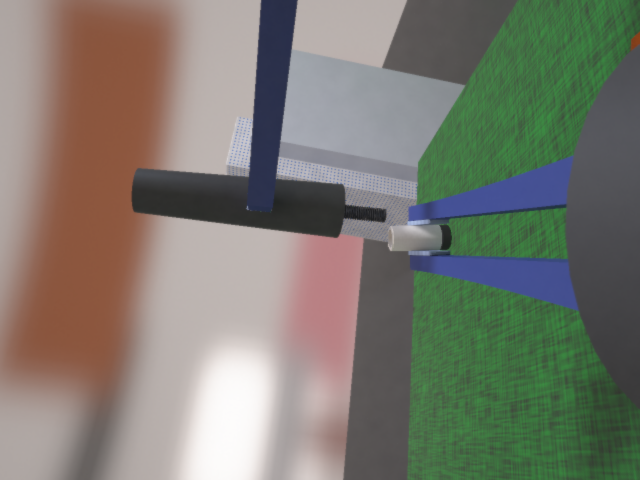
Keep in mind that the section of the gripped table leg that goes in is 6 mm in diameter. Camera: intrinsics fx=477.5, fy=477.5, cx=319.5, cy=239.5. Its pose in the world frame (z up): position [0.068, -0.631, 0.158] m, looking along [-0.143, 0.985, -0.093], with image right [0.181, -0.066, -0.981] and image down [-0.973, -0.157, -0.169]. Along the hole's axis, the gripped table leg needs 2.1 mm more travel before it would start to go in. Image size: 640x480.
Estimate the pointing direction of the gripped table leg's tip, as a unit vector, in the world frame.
[0.07, 0.08, -0.99]
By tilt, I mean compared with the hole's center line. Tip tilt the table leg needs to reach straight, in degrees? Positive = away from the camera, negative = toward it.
-5.3°
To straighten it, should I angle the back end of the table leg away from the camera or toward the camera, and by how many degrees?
Away from the camera, 5.3 degrees
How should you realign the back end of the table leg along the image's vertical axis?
Tilt it down
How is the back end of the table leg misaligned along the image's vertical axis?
Tilted up
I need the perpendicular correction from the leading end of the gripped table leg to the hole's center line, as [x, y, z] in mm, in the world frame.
[-9.1, -1.3, -1.8]
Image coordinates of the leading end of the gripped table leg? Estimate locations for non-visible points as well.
(384, 215)
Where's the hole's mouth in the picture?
(390, 238)
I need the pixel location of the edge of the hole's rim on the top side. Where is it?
(390, 229)
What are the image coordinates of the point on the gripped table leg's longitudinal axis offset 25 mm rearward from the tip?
(324, 209)
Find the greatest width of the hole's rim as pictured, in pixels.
18
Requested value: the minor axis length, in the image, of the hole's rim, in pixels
4
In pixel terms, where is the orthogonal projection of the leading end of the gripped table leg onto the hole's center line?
(385, 238)
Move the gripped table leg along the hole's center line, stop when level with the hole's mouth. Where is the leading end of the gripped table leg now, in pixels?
(389, 215)
